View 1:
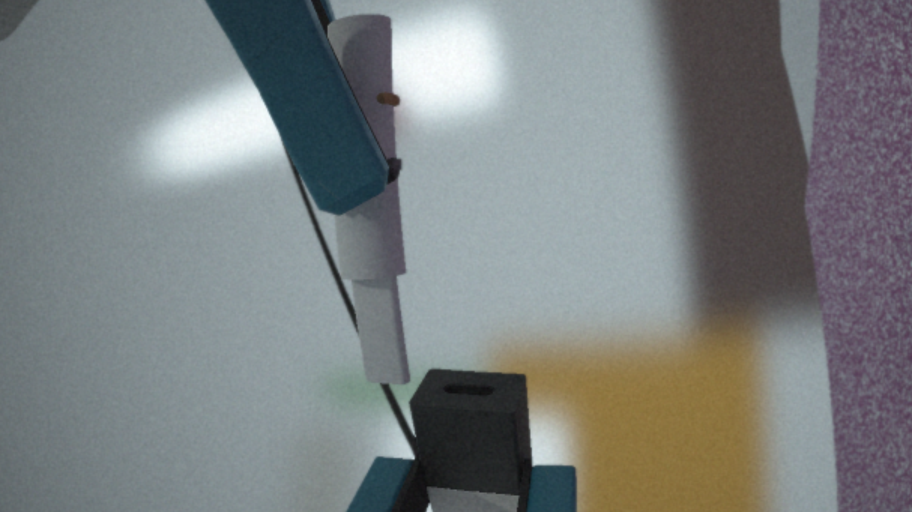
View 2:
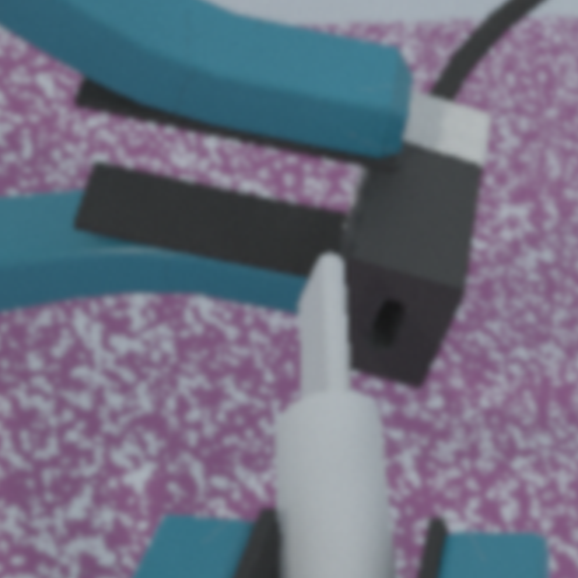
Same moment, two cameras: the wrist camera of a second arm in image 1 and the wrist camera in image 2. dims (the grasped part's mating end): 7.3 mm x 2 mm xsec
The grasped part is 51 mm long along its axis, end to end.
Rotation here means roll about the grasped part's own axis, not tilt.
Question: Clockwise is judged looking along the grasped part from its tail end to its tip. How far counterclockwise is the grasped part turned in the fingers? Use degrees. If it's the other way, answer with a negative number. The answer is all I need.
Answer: -27
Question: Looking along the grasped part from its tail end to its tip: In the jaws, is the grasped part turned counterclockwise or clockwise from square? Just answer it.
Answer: clockwise
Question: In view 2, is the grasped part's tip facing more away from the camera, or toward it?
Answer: away
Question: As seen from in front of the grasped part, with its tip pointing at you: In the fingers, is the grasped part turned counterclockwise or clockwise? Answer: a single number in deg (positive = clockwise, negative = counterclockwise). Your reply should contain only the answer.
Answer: -27
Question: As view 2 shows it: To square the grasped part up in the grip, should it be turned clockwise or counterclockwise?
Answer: counterclockwise
